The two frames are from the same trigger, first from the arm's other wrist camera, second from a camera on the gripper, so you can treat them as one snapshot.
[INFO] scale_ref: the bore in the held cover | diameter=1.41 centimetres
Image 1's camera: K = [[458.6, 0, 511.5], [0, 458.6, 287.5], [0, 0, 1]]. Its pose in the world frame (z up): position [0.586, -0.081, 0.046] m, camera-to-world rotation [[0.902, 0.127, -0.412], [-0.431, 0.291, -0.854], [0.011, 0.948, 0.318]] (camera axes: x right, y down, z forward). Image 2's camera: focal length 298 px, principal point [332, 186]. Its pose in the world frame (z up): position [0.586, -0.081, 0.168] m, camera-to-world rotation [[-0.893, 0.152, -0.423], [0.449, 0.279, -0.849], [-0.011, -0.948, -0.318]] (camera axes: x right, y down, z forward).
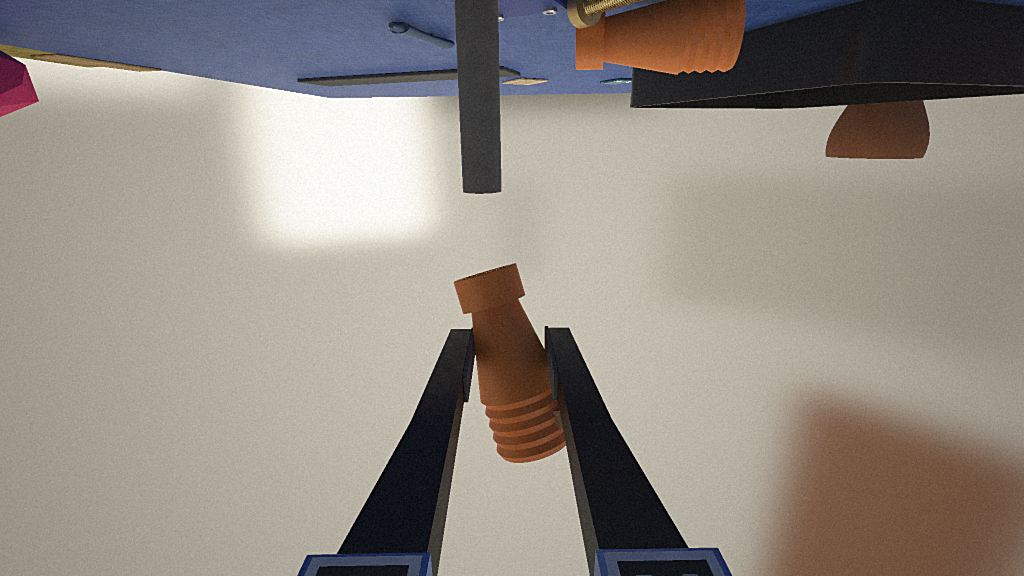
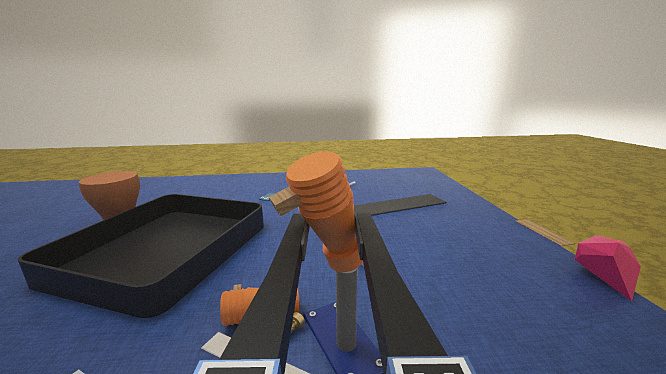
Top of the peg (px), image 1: [482, 191]
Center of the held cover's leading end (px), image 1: [484, 272]
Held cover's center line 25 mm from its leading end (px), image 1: [508, 350]
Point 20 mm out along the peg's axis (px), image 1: [484, 249]
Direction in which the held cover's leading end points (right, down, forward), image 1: [-0.28, -0.96, -0.07]
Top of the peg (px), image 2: [346, 266]
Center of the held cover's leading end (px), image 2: [346, 257]
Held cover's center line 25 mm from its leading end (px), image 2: [333, 220]
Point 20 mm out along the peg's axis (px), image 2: [346, 237]
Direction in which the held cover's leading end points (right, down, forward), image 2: [0.28, 0.80, 0.52]
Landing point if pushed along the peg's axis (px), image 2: [346, 291]
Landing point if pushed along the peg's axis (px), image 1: [482, 200]
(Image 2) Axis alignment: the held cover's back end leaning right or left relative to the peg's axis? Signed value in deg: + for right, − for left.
-14.9
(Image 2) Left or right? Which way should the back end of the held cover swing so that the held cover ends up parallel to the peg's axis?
Right
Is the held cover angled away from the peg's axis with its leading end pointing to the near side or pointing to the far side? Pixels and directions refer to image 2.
Far side
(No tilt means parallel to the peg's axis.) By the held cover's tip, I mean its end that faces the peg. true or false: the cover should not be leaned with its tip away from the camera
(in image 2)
true
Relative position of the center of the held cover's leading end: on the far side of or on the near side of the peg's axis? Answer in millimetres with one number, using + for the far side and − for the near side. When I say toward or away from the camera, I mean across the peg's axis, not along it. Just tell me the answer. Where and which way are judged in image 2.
-23.4
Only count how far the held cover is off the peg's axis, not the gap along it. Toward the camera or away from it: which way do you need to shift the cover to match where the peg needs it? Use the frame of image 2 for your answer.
Away
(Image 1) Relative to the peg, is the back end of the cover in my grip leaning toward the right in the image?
Yes
